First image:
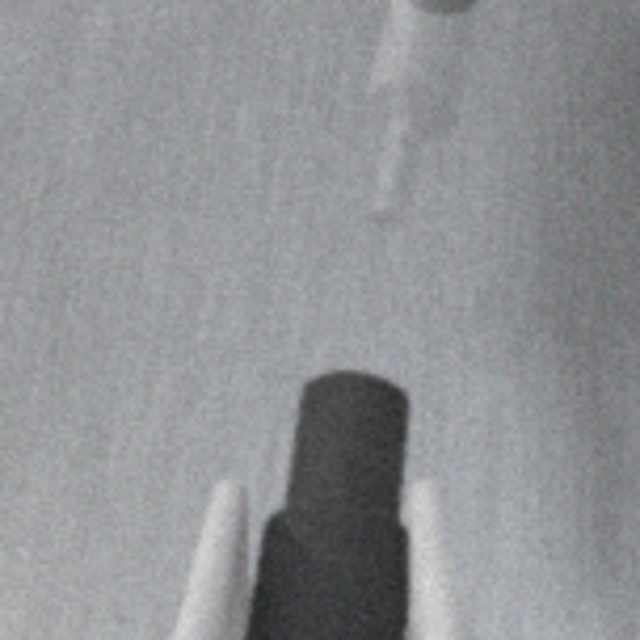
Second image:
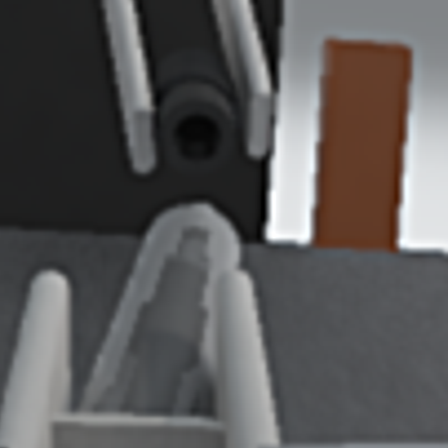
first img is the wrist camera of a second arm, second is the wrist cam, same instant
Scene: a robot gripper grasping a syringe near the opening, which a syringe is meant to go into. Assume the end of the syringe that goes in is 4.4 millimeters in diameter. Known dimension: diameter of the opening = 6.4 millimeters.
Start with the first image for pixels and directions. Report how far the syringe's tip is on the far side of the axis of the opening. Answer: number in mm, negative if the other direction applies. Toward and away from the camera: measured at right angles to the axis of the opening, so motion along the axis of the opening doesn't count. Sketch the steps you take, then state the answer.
Leading end at [385, 220], opening at [355, 402]
Gap along the axis ≈ 25.1 mm
Pushed straight in, it lands at [361, 427]
Its miss has a component of 24.7 px to the far side
Scale that way ≈ 5.77 px/mm
Offset = 24.7 / 5.77 = 4.3 mm
Answer: 4.3

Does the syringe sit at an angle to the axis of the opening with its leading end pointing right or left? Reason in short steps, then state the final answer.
Leading end at [385, 220]
30 mm back along its center line: [433, 18]
If it were straight, that would be at [410, 19]
The difference has a component of 23.2 px right
At about 8.72 px/mm, that's 23.2 / 8.72 = 2.7 mm
Its tail end leans asin(2.7 / 30) = 5° that way, so its leading end points left
Answer: left

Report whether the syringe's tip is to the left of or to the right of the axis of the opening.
right
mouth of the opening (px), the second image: [197, 137]
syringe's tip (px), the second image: [201, 217]
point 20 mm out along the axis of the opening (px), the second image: [200, 171]
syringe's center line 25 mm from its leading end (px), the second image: [184, 276]
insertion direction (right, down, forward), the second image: [0.01, -0.12, 0.99]
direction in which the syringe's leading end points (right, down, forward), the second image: [0.11, -0.11, 0.99]
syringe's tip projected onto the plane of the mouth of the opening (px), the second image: [196, 170]

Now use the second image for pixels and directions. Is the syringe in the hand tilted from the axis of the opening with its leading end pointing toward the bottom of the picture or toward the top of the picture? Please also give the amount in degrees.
0°

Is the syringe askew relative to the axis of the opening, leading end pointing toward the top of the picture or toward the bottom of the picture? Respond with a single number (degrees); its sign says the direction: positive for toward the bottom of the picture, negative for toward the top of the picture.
0
